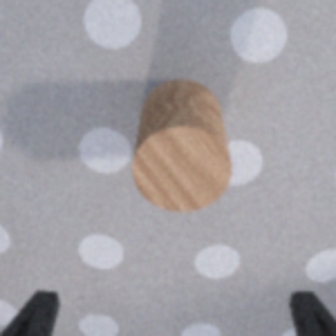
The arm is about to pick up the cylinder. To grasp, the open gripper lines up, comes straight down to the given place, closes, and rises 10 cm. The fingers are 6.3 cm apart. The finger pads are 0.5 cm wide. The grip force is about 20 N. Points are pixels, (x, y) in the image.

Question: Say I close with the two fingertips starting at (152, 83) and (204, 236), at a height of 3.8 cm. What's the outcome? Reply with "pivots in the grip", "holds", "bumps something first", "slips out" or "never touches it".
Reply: holds
